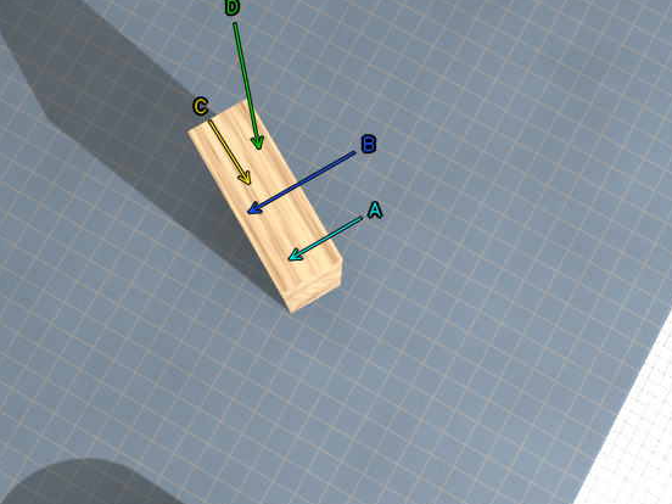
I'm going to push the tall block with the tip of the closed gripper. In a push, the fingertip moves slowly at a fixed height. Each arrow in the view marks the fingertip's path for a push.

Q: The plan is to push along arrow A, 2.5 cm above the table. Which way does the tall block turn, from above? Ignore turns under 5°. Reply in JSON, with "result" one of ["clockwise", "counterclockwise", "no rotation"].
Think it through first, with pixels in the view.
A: The push goes from (361, 218) to (290, 258).
In the view, it goes mostly left.
The center of mass is at (271, 216). Projected to the push's height, it's at (274, 224).
The push's line passes below the center of mass.
Pushing left, below the center of mass, turns it clockwise.
Answer: {"result": "clockwise"}
